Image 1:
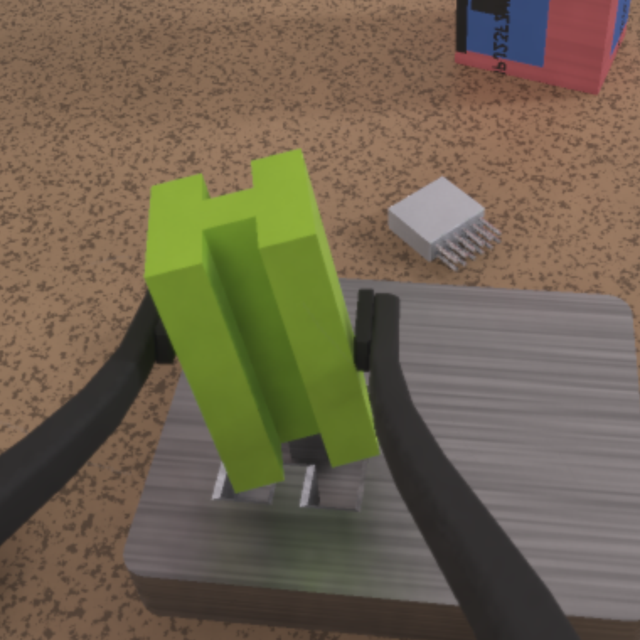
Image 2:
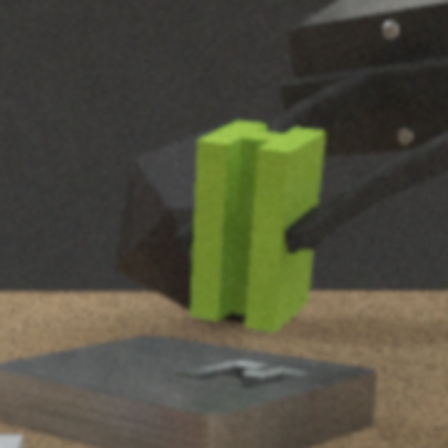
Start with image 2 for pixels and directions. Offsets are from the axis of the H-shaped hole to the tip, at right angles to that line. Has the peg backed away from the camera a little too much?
Yes

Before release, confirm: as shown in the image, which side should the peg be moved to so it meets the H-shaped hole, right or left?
Left

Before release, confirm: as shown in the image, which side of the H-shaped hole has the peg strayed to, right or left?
Right

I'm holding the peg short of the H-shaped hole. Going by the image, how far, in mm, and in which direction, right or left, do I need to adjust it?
1.5 mm, left

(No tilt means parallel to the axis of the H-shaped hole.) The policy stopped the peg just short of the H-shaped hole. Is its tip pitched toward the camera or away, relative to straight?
Its tip is pitched away from the camera.

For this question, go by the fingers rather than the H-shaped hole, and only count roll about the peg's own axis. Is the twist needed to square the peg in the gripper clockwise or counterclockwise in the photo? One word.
clockwise

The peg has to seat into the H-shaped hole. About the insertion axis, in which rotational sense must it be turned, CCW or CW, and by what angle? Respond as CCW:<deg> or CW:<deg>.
CW:17

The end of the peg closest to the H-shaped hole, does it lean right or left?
It leans left.
